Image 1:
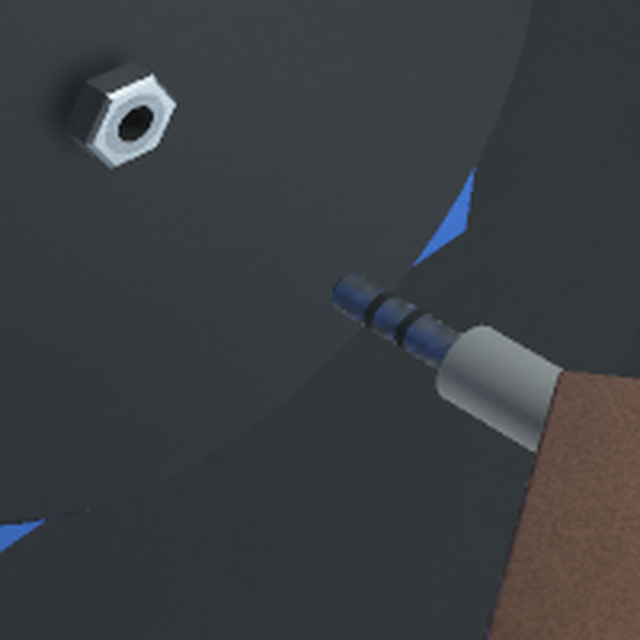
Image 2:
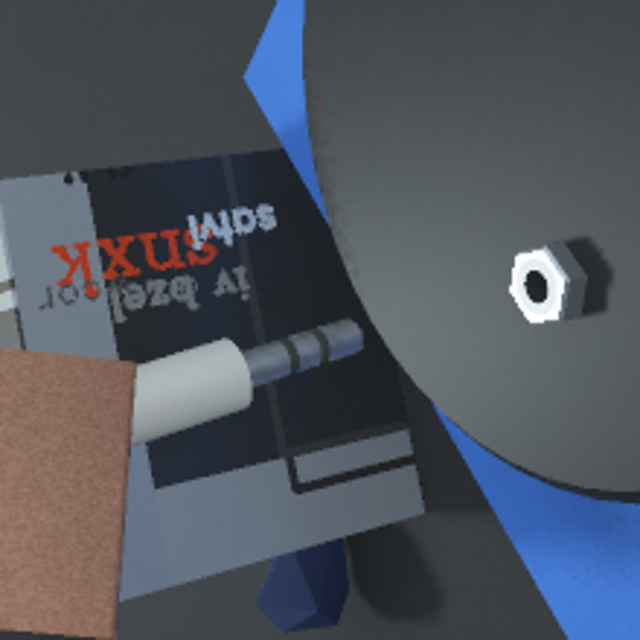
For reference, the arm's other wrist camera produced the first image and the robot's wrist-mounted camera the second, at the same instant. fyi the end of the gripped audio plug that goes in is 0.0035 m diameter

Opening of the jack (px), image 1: (135, 123)
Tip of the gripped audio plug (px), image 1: (342, 288)
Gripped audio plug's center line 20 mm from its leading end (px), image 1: (521, 394)
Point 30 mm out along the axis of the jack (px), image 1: (394, 287)
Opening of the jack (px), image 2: (536, 286)
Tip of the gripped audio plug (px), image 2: (356, 334)
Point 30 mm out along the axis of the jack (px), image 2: (311, 330)
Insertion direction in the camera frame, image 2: [0.87, -0.11, 0.47]
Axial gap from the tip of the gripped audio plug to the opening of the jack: 26.3 mm
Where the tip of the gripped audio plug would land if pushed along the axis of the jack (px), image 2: (552, 295)
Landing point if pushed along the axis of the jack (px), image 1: (116, 144)
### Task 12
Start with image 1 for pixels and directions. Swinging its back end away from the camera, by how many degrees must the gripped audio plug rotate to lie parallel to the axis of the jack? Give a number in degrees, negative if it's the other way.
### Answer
6.9
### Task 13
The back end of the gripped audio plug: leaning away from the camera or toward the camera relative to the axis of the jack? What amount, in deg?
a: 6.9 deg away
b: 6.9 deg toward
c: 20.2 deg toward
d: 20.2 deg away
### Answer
b
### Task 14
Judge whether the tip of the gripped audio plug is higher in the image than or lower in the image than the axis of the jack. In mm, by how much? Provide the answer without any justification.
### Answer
Lower, 2.4 mm
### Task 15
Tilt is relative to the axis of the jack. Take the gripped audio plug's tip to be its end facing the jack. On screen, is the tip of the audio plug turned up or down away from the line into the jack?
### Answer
down
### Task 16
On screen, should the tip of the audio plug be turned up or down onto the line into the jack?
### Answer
up
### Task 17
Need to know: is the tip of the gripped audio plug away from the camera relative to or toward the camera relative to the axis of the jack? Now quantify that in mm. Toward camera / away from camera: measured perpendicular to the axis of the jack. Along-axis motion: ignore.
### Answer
Toward, 0.3 mm
